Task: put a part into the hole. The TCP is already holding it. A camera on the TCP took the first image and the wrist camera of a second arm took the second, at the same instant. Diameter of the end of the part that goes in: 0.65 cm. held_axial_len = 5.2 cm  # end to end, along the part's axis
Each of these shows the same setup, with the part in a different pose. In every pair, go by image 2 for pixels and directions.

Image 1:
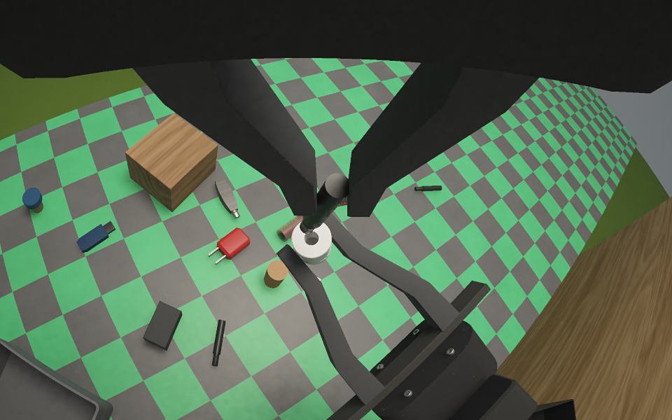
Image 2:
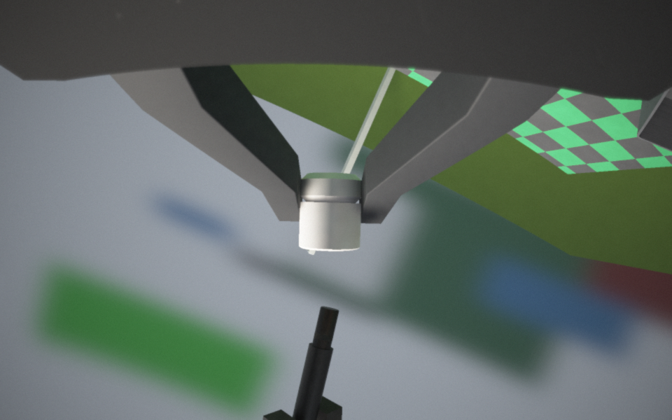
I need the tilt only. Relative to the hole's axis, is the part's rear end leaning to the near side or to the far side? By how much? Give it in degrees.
9° to the near side
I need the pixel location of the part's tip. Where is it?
(330, 308)

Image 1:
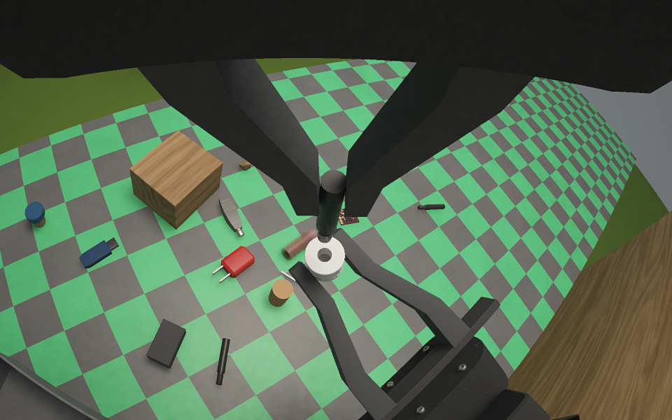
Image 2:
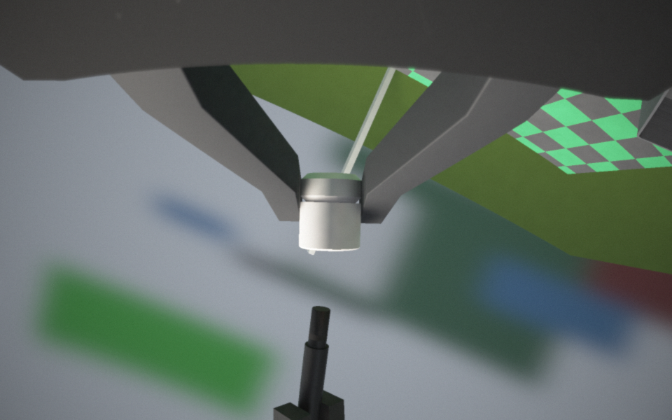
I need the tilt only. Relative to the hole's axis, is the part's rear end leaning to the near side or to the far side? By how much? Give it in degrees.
0°
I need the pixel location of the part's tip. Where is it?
(321, 308)

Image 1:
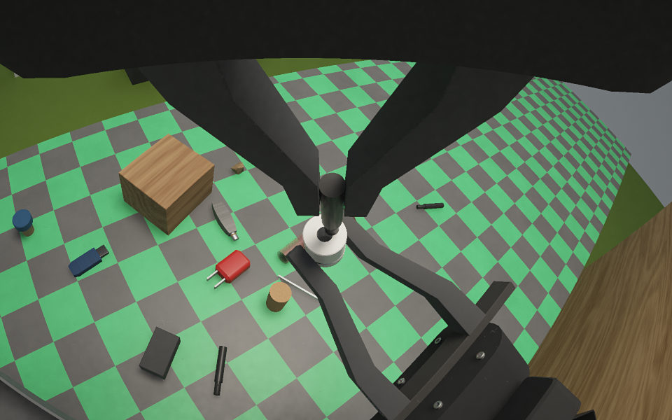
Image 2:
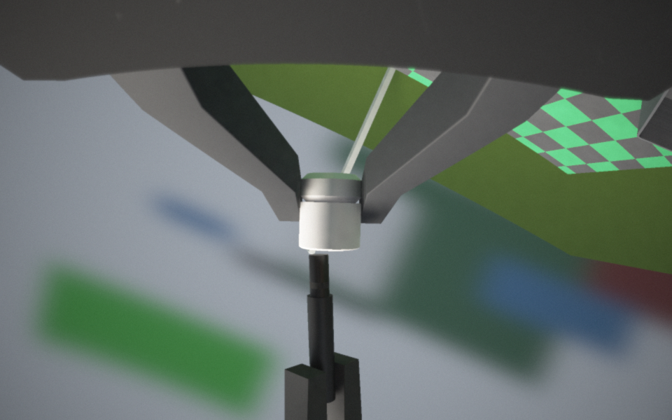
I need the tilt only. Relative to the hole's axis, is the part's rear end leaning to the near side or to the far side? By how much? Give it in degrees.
3° to the near side
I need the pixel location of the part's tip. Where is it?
(318, 254)
